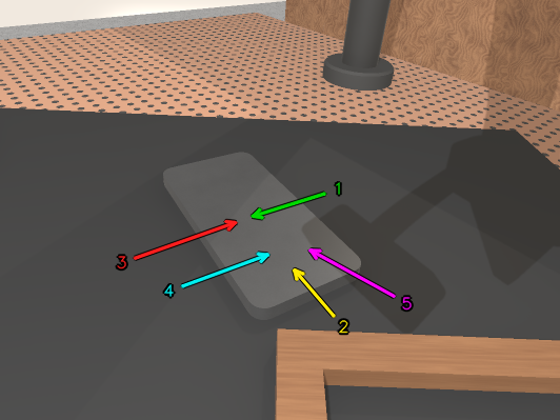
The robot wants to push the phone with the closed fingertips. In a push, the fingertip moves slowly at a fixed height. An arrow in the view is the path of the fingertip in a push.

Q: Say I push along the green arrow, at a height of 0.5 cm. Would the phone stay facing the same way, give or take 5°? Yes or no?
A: Yes
